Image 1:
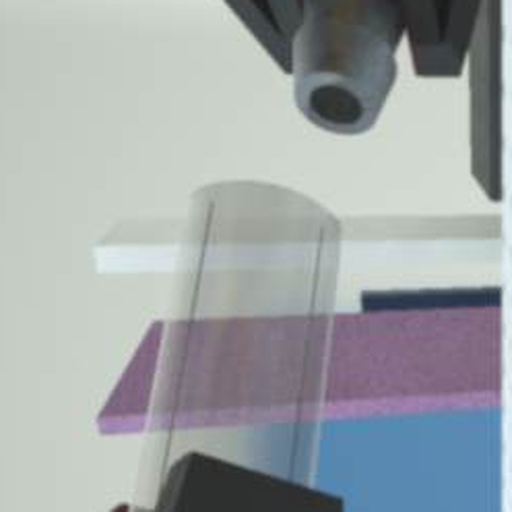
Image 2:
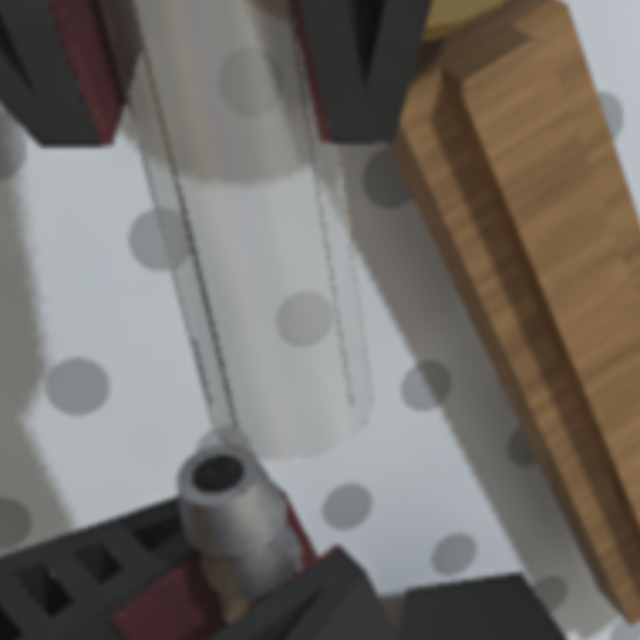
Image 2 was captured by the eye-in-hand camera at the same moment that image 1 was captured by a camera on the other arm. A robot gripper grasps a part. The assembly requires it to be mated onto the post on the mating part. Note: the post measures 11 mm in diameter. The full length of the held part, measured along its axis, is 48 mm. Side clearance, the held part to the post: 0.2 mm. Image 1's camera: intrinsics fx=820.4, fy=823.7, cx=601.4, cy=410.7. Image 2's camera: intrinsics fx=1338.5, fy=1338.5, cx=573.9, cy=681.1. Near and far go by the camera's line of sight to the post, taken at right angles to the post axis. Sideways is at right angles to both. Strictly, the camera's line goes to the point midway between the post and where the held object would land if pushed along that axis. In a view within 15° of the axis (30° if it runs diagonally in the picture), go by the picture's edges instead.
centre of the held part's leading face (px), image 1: (267, 221)
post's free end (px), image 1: (336, 105)
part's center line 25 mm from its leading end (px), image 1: (233, 443)
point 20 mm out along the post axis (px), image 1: (302, 262)
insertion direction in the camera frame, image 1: [0.02, -0.90, 0.43]
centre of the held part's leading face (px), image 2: (292, 408)
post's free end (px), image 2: (218, 474)
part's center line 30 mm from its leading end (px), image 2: (231, 104)
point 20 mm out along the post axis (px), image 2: (156, 320)
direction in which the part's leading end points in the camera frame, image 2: [0.00, 0.64, 0.77]
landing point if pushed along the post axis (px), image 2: (315, 479)
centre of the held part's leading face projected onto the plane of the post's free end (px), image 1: (285, 150)
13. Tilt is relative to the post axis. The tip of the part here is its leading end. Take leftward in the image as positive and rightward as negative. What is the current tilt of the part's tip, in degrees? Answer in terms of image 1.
4°
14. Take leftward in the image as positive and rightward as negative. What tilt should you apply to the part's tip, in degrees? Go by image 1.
-4°
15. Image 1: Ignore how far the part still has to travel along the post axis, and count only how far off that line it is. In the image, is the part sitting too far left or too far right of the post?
Left
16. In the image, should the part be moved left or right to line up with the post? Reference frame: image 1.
Right
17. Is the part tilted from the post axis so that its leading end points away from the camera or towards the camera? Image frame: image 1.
towards
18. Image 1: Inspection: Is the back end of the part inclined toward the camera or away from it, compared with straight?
The back end is inclined 5° away from the camera.
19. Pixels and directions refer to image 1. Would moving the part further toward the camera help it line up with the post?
Yes
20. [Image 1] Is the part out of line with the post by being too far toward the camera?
No
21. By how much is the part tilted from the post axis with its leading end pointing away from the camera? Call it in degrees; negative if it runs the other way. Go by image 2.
-3
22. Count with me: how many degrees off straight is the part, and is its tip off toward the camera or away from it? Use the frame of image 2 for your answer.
3 degrees, toward the camera.
